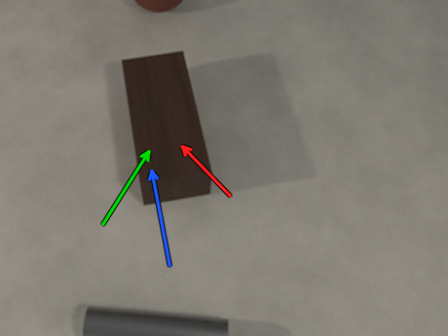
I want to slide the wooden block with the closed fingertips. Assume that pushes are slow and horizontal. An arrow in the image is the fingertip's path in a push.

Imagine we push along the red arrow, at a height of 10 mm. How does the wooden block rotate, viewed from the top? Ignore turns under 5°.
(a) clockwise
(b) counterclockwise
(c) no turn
a
